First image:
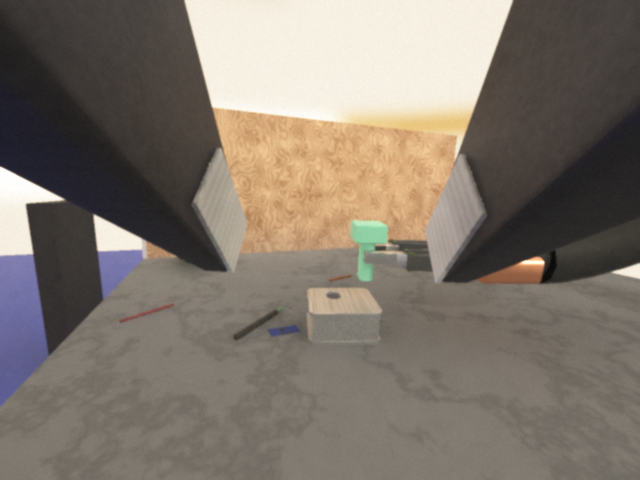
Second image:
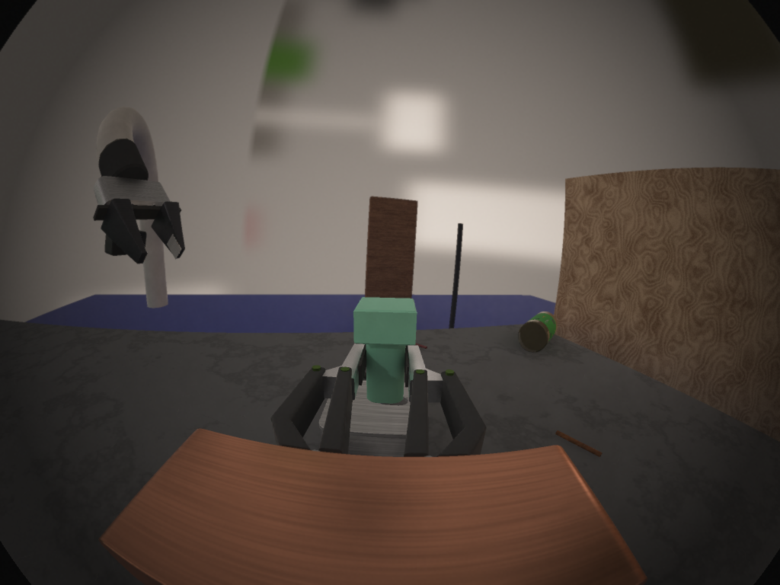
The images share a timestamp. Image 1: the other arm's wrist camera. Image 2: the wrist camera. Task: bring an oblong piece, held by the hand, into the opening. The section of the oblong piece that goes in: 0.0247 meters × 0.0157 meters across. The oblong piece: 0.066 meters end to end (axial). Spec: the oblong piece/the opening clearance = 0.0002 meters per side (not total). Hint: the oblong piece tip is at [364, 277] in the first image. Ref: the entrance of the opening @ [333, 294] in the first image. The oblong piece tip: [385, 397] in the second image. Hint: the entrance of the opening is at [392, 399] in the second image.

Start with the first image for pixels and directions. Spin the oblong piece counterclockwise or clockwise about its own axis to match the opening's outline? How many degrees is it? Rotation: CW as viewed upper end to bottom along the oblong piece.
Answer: counterclockwise, 1 degree

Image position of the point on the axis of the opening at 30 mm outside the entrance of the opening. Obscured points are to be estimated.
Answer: [334, 270]

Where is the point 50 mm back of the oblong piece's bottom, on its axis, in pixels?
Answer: [367, 236]

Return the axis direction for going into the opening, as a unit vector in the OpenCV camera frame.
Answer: [-0.02, 0.98, 0.17]

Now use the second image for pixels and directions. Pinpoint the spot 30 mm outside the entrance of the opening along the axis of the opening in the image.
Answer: [394, 366]

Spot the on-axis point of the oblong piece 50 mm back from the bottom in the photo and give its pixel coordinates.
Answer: [386, 327]

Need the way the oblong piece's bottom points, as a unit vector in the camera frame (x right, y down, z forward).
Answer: [-0.02, 0.98, 0.20]

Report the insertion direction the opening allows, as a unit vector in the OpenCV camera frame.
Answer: [-0.06, 0.98, 0.19]

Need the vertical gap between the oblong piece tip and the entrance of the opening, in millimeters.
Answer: 23.2 mm

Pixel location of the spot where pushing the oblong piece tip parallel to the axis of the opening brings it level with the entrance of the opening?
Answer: [383, 424]

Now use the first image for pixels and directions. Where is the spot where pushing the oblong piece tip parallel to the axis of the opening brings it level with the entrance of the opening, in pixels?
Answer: [363, 296]
